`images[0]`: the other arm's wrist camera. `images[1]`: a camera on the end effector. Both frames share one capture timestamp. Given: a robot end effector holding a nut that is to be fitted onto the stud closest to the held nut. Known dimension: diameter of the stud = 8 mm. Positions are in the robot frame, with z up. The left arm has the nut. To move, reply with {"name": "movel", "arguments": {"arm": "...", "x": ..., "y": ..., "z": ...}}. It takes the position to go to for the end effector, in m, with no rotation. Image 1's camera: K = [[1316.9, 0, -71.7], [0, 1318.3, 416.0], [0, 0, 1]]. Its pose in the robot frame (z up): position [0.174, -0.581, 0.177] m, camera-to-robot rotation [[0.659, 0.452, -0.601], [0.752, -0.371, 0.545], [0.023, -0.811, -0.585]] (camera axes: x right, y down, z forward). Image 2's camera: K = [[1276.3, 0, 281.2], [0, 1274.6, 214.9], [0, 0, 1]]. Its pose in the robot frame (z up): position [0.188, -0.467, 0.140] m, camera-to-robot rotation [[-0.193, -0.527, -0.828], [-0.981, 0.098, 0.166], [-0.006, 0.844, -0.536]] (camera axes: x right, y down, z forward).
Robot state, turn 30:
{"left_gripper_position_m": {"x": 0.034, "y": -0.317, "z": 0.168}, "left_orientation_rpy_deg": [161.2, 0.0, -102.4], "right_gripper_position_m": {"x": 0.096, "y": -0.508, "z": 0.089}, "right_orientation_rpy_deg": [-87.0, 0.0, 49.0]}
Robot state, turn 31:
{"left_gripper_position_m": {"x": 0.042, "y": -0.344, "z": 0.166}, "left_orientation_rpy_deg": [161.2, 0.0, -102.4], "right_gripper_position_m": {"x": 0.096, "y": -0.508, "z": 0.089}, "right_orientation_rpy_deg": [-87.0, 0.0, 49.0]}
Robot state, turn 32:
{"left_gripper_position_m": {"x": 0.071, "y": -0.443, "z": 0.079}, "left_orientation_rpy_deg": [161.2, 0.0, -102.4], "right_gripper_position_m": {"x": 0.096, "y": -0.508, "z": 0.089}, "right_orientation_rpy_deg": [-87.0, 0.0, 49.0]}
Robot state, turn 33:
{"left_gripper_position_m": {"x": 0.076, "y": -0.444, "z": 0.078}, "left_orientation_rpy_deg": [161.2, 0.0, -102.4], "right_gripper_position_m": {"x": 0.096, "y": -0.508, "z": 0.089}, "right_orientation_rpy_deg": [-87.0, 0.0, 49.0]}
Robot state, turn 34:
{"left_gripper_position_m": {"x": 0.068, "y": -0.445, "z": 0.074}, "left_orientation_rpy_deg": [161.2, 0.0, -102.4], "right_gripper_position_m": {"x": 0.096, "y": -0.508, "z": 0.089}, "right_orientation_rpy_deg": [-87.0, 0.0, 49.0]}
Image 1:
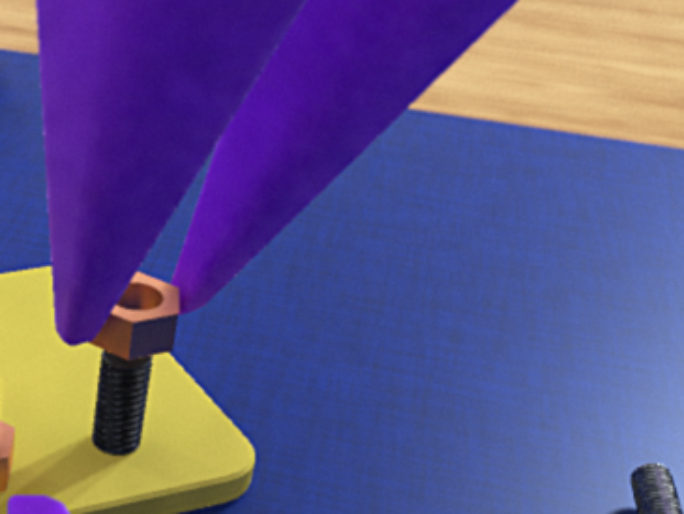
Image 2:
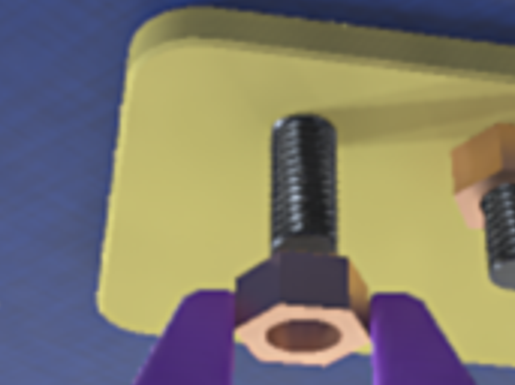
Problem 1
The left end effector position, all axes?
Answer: {"x": 0.068, "y": -0.445, "z": 0.074}
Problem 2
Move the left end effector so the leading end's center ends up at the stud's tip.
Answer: {"name": "movel", "arguments": {"arm": "left", "x": 0.068, "y": -0.445, "z": 0.071}}
